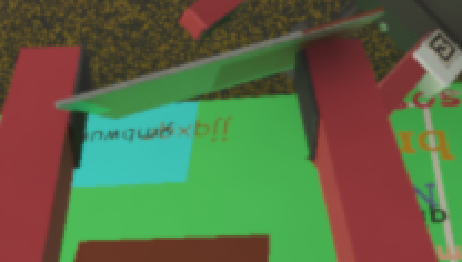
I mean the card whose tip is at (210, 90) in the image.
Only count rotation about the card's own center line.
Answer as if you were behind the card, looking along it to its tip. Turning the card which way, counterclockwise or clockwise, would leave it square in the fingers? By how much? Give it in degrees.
Clockwise, 15 degrees
